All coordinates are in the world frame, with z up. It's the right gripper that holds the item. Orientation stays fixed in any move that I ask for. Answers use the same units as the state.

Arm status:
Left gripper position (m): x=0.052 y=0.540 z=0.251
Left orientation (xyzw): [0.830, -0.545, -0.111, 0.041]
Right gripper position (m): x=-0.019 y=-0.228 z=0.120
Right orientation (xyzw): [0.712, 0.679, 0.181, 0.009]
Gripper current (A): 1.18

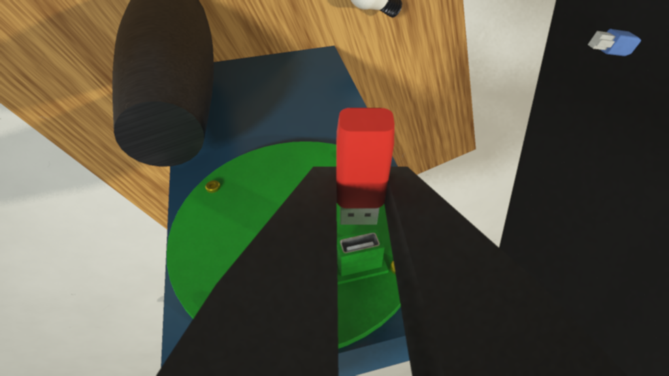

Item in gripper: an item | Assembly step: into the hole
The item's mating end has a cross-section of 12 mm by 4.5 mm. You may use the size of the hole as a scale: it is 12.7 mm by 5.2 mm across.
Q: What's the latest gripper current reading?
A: 1.18 A

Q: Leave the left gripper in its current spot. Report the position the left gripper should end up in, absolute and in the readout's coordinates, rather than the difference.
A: x=0.052 y=0.540 z=0.251
